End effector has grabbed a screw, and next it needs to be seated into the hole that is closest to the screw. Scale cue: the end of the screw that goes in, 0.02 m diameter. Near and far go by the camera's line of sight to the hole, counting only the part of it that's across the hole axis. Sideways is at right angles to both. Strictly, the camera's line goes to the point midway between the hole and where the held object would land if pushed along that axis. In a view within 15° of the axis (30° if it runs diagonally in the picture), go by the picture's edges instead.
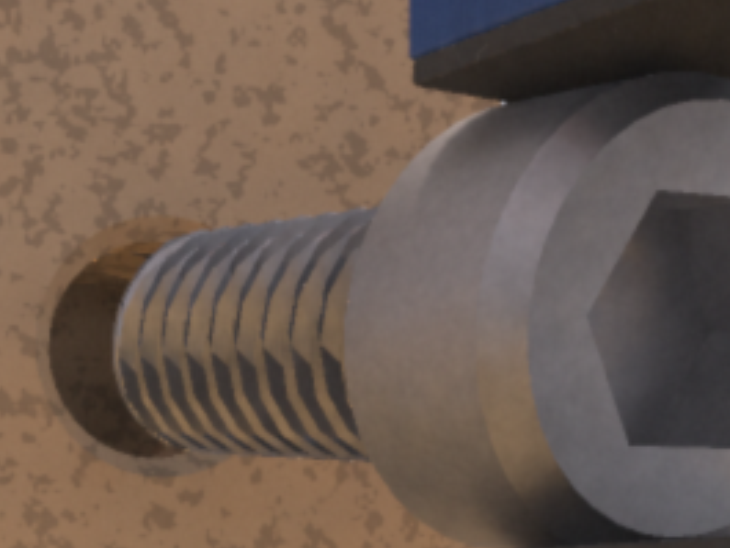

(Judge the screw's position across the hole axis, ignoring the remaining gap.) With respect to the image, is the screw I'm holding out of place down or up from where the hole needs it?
down

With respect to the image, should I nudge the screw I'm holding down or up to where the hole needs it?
up

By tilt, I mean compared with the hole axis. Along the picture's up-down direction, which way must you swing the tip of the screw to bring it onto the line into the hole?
Downward

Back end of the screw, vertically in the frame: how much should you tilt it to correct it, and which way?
13°, up

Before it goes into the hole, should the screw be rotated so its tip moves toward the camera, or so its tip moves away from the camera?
It should be rotated so its tip moves away from the camera.

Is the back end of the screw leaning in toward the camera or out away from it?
away
